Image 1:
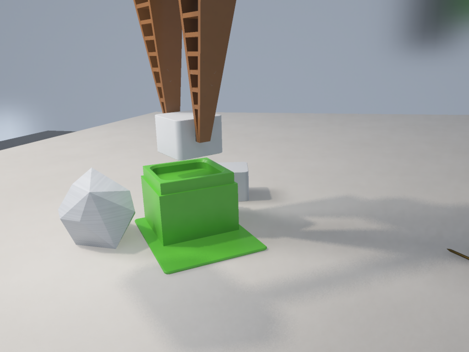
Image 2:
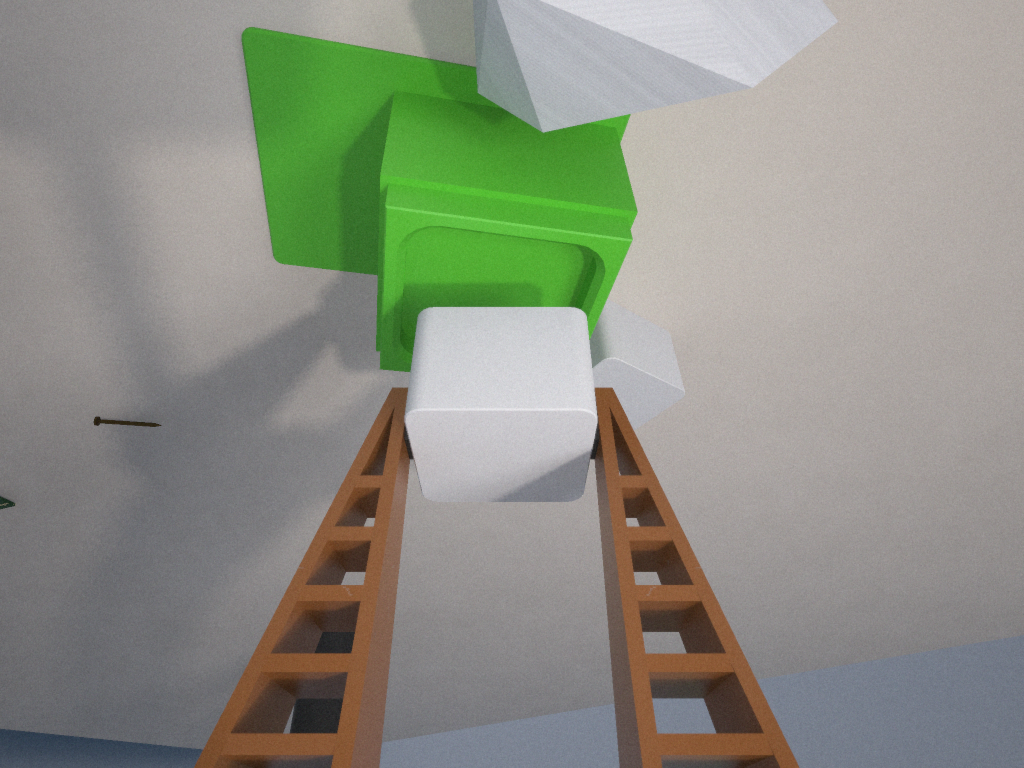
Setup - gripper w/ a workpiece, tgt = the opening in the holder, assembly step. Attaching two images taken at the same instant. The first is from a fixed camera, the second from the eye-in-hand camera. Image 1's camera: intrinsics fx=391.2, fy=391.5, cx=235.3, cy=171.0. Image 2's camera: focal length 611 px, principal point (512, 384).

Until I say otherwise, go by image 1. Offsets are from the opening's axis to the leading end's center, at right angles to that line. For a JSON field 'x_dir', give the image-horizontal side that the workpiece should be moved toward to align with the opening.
left

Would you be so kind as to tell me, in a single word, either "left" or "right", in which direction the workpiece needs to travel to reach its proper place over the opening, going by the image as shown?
left

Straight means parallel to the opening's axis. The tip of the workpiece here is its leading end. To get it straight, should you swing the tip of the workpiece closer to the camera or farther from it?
closer

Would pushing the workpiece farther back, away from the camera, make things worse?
Yes

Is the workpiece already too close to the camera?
No

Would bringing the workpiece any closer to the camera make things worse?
No
